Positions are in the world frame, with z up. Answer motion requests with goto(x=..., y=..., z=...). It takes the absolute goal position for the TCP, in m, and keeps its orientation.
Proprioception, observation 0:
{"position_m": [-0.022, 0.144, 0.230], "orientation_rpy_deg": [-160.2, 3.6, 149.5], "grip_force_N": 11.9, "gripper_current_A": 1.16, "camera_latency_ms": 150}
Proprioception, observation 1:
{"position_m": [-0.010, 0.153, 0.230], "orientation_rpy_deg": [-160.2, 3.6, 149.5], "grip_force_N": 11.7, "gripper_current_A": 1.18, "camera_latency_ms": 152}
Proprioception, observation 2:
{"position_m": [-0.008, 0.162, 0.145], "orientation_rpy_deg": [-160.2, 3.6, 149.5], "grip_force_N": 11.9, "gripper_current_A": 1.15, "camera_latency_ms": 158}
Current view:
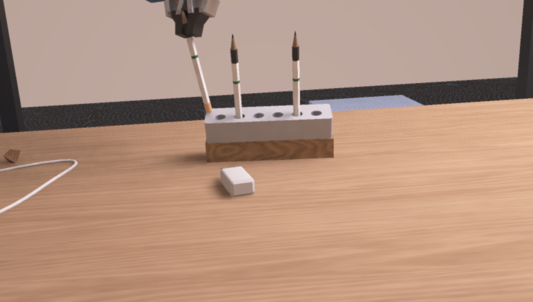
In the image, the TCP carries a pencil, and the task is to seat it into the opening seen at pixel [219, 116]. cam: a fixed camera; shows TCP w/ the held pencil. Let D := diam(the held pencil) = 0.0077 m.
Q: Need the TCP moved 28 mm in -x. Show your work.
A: Now at [-0.008, 0.162, 0.145]
Move by [-0.028, 0.000, 0.000]
x: -0.008 - 0.028 = -0.036
y: 0.162 + 0.000 = 0.162
z: 0.145 + 0.000 = 0.145
=> goto(x=-0.036, y=0.162, z=0.145)
